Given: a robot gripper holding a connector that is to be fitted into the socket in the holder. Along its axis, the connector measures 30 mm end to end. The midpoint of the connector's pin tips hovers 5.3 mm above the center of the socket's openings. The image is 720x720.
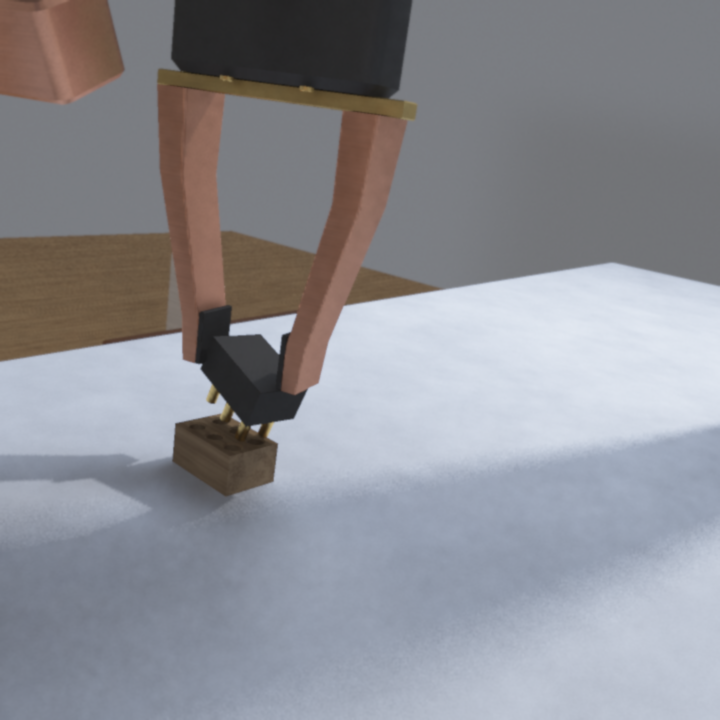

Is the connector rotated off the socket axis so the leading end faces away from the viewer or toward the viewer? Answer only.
away
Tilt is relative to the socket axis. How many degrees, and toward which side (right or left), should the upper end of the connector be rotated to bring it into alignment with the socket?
14° to the left
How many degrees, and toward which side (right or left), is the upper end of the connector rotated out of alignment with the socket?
14° to the right
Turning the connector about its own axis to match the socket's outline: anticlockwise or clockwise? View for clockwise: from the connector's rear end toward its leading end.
anticlockwise
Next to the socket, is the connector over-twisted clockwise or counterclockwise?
clockwise
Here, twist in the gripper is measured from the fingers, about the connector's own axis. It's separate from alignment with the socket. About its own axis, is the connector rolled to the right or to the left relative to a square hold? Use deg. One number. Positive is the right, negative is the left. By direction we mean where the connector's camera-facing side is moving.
-21
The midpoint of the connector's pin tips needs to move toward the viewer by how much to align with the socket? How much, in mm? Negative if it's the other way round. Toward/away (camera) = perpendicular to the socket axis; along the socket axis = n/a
+5.8
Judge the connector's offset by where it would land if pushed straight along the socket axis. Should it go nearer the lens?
Yes
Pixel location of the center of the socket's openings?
(226, 433)
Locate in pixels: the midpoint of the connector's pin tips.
(236, 417)
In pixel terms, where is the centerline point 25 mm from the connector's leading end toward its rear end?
(256, 370)
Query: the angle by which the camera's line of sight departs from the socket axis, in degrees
67°
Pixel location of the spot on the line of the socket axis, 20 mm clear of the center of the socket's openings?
(230, 388)
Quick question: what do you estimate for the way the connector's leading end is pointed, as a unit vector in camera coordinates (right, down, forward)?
[-0.39, 0.79, 0.47]
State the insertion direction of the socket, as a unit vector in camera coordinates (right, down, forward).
[-0.14, 0.95, 0.29]
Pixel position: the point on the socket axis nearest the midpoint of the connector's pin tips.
(227, 421)
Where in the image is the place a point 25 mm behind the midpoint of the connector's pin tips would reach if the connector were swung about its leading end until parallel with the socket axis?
(242, 361)
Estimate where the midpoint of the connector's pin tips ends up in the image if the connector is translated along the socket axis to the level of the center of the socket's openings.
(235, 428)
